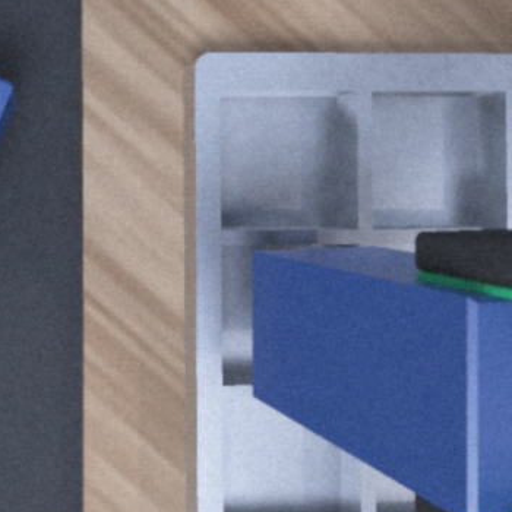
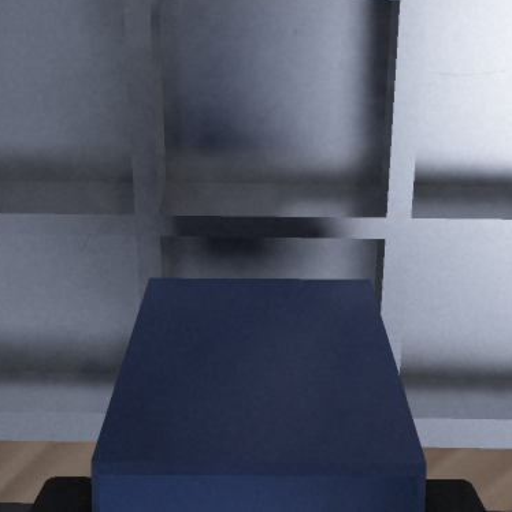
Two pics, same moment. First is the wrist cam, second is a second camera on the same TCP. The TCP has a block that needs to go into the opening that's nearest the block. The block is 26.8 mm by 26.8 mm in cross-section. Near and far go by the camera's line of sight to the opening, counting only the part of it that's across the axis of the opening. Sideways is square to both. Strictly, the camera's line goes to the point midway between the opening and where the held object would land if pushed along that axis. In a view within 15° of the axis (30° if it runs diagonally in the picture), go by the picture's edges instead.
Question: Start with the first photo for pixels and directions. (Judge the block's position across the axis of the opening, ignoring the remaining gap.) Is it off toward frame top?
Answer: Yes

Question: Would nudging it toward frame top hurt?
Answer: Yes

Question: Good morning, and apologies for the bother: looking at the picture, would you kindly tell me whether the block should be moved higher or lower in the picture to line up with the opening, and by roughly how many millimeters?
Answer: Lower, by 1.3 mm

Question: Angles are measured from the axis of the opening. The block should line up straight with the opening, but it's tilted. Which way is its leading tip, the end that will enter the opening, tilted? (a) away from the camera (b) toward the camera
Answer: b
